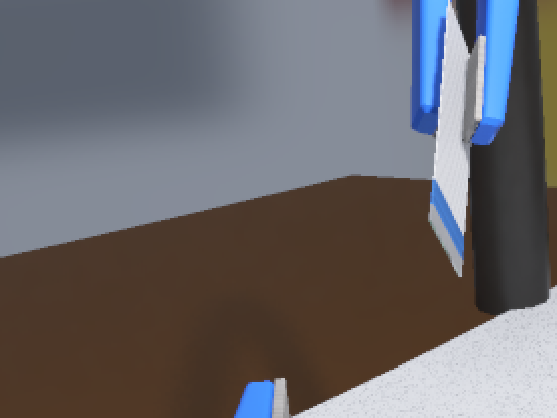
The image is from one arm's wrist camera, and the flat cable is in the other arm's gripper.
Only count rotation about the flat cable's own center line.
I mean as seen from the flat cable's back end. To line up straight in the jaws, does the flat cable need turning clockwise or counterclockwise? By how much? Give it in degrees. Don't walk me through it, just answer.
Counterclockwise, 28 degrees
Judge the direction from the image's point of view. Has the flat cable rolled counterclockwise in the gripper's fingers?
Yes
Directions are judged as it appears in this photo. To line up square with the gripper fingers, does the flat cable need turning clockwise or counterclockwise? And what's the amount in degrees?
Clockwise, 28 degrees
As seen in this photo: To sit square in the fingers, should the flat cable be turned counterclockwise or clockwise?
Clockwise
